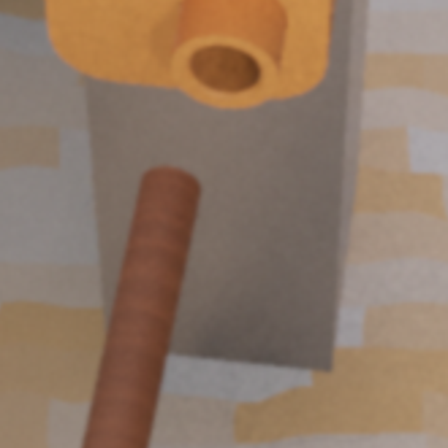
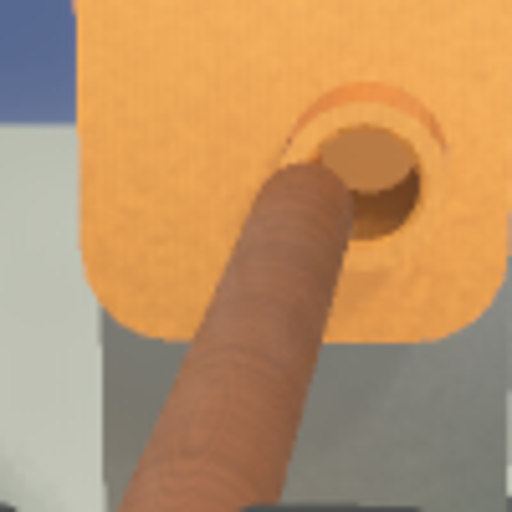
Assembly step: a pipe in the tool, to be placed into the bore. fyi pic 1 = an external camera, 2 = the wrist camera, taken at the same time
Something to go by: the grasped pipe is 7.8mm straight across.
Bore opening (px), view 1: (224, 72)
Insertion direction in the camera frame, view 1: [0.09, -0.86, 0.50]
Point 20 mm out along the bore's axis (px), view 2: (356, 238)
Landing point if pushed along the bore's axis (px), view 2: (315, 159)
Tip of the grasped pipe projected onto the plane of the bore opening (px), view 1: (194, 57)
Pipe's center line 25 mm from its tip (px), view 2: (278, 287)
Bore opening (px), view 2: (363, 187)
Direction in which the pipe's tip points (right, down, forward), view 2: [0.16, -0.35, 0.92]
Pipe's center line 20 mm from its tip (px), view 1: (144, 312)
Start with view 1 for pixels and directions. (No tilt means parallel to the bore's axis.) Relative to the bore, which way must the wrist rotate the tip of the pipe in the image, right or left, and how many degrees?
Left, 2 degrees
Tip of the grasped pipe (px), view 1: (171, 186)
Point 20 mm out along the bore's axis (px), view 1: (204, 191)
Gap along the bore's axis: 21.6 mm
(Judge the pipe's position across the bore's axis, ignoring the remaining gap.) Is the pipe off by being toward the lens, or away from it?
Toward the lens, 1.9 mm.
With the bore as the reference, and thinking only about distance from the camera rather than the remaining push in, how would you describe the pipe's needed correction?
Further from the camera
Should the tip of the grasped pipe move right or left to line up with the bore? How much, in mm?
4.3 mm right
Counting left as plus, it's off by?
4.3 mm
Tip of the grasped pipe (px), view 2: (304, 212)
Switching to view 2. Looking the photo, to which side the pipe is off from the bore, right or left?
Left
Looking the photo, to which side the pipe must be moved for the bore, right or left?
Right
